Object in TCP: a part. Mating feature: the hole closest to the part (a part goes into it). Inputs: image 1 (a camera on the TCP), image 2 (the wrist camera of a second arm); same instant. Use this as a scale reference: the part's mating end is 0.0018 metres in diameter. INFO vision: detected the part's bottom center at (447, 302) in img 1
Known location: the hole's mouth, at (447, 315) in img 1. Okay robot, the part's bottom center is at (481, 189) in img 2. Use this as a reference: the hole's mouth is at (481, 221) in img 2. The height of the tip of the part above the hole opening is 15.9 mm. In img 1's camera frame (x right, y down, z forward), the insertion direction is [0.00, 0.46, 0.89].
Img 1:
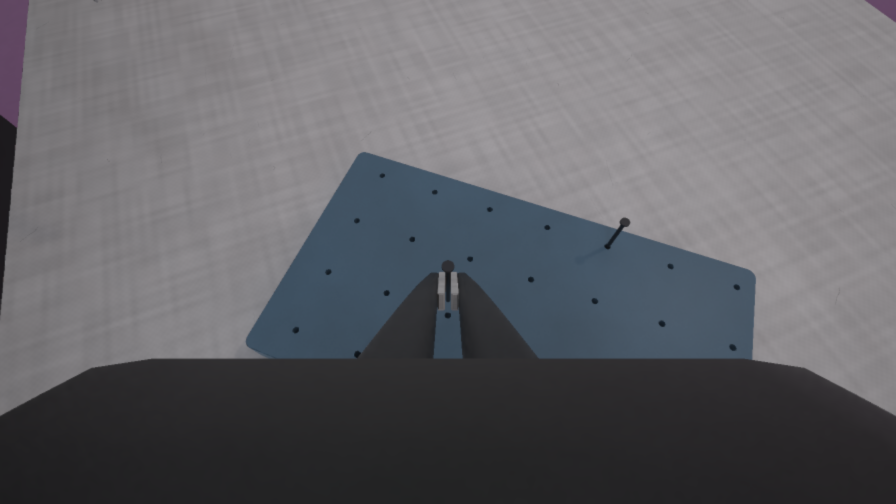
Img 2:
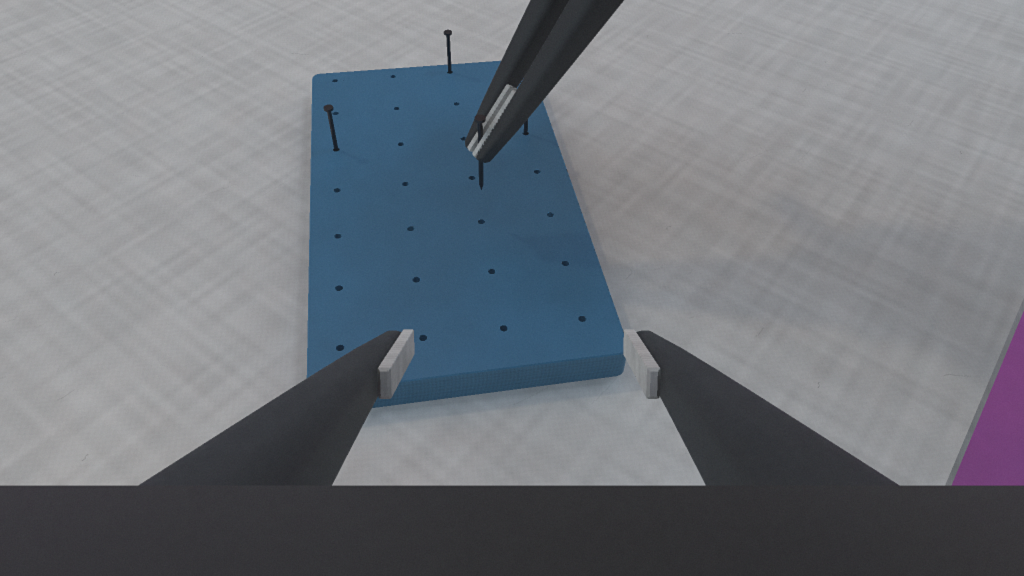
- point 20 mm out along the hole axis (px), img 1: (447, 297)
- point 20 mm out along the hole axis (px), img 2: (480, 181)
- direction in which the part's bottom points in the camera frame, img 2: [-0.02, 0.68, 0.73]
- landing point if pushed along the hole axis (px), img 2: (482, 221)
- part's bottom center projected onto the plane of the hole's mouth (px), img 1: (447, 315)

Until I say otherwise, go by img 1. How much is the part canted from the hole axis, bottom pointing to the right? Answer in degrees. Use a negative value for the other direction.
0

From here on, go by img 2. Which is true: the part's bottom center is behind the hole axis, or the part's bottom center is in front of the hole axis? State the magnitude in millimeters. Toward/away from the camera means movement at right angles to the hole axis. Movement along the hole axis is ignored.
0 mm
